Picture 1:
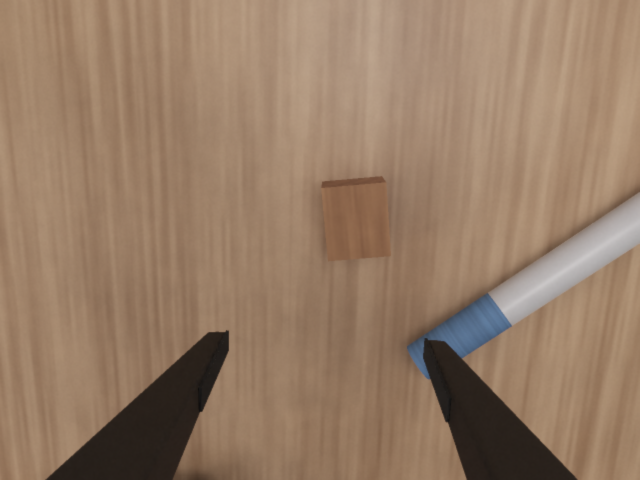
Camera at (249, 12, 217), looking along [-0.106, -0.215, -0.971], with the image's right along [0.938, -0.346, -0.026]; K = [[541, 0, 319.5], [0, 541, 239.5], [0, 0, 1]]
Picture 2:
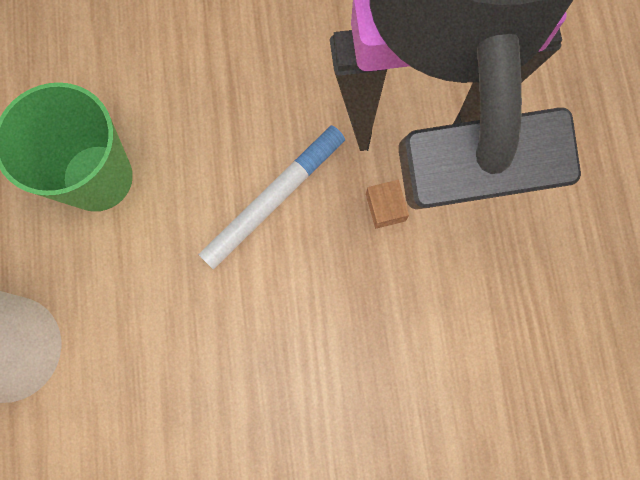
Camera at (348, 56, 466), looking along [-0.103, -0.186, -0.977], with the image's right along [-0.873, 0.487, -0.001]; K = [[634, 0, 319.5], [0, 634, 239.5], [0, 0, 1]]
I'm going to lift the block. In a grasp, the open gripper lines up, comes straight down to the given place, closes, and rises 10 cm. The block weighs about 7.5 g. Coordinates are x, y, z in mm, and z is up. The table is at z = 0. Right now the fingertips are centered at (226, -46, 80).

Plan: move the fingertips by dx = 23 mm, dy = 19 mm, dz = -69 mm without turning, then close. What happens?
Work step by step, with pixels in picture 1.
Open fingertips: (298, 203) and (436, 207)
Their height above the table: 11 mm
Way in: clear.
The fingers overlap it by 7 mm from their tips.
Width at the pads: 23 mm
Once gripped, the pads press on it head-on.
Weight: about 7.5 g
Center of mass: (355, 217), 5 mm horizontally from the middle of where it's gripped
The pads can hold that.
Answer: It's held firmly, and lifts cleanly.

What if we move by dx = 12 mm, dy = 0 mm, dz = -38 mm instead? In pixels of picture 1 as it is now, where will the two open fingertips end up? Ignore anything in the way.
(281, 282) and (438, 288)

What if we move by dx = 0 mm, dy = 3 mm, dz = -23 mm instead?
(239, 301) and (408, 307)
